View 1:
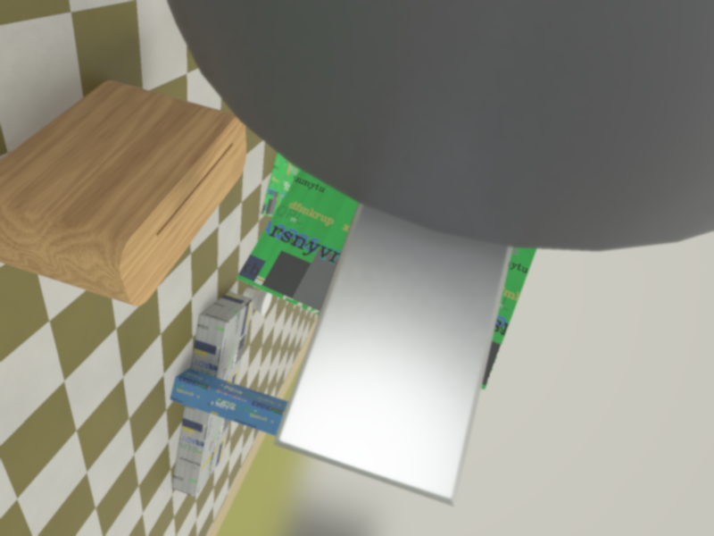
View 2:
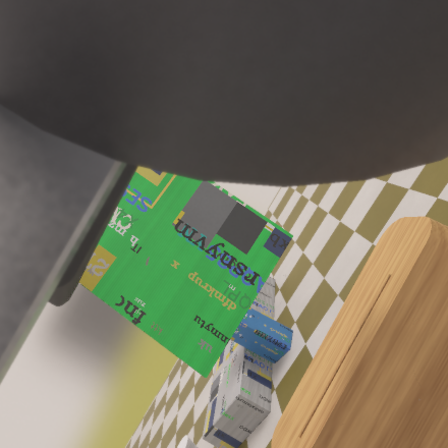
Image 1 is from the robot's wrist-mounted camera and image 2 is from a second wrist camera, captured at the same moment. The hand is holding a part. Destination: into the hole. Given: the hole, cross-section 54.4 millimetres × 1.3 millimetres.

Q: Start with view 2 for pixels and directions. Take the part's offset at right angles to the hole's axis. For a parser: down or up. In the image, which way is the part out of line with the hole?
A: up

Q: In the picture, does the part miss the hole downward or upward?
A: It misses upward in the picture.

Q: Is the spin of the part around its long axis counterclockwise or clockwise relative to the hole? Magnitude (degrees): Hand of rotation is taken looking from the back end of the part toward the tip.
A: counterclockwise, 21 degrees

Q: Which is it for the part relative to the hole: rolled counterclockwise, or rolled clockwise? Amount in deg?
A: counterclockwise, 21 degrees

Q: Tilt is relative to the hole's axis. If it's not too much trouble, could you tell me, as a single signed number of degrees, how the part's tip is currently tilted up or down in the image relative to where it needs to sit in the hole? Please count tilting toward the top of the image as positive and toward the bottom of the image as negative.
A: -8°

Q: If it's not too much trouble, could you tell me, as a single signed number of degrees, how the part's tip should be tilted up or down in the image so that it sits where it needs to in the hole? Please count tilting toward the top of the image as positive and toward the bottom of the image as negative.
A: +8°
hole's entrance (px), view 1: (199, 184)
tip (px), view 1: (275, 211)
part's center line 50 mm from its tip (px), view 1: (408, 267)
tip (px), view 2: (251, 303)
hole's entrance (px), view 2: (344, 356)
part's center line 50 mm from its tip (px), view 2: (117, 208)
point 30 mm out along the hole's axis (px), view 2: (248, 305)
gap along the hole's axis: 29.2 mm
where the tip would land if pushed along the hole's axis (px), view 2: (344, 352)
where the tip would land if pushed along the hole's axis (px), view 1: (198, 189)

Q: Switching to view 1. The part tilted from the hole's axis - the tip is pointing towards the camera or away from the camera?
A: away

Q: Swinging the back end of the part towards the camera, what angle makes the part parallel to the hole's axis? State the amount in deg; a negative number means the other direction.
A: -5

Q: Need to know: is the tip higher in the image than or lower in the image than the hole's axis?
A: lower

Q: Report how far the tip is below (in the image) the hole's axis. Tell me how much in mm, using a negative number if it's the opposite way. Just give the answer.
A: +1.5
